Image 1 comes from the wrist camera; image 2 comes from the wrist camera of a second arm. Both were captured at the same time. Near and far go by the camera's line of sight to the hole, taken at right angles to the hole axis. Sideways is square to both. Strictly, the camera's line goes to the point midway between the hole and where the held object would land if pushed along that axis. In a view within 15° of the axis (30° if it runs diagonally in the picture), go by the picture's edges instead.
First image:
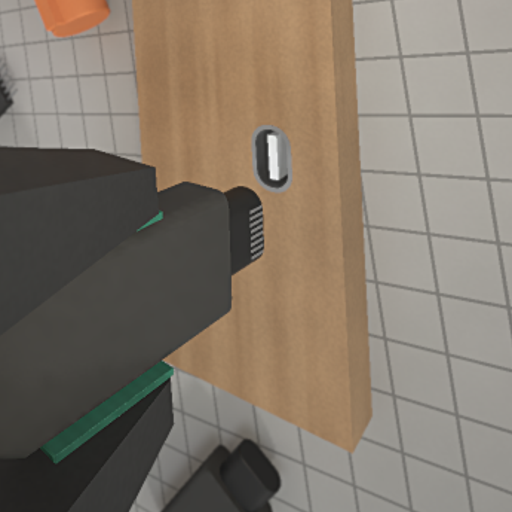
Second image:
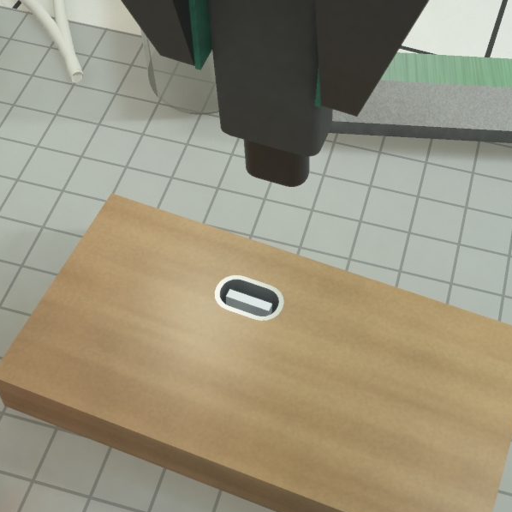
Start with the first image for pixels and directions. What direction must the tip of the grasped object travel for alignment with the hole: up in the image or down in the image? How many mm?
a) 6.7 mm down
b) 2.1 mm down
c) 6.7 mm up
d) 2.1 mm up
c

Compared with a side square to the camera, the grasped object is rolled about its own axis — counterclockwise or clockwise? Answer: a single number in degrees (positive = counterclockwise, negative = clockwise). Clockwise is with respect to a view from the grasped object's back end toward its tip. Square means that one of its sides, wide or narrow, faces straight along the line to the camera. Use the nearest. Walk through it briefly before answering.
Across its tip, its midline runs from (245, 186) to (248, 258)
Square to the camera, that would run from (228, 188) to (266, 257)
So it's rolled about 35° clockwise
Final answer: -35

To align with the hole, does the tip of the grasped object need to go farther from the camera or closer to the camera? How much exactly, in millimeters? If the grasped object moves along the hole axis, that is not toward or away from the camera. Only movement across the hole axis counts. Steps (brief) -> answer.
The first image: tip at (246, 222), hole at (271, 158)
The second image: tip at (277, 169), hole at (249, 297)
Let g be the gap along the axis, d the offset away from the first image's camera, and s the offset downward in the first image
s ≈ 6.7 mm
In the first image it looks 8.9 mm out along the axis: 0.53 g + 0.84 d - 0.04 s = 8.9
In the second image it looks 23.2 mm out along the axis: 0.58 g - 0.78 d + 0.24 s = 23.2
Solving: g = 28.1 mm, d = -6.8 mm
Final answer: farther, 6.8 mm

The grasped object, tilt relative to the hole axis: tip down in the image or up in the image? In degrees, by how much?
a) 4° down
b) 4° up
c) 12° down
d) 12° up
a
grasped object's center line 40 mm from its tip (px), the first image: (48, 330)
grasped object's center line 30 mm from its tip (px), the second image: (273, 38)
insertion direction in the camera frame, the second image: [-0.03, 0.54, 0.84]
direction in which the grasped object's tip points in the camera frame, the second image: [0.04, 0.50, 0.87]
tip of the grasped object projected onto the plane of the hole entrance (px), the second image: (271, 264)
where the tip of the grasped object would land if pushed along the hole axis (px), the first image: (316, 171)

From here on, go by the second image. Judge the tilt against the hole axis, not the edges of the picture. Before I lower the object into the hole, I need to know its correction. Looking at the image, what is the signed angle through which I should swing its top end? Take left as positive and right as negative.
-4°

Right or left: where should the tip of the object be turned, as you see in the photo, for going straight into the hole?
left
